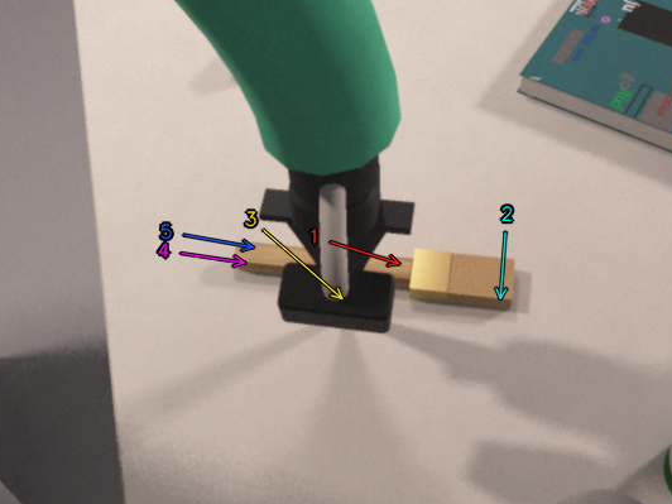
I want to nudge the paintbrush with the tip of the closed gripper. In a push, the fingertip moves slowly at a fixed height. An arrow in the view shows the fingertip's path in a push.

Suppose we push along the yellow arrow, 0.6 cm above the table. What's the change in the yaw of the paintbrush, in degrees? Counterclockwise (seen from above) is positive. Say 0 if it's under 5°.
24
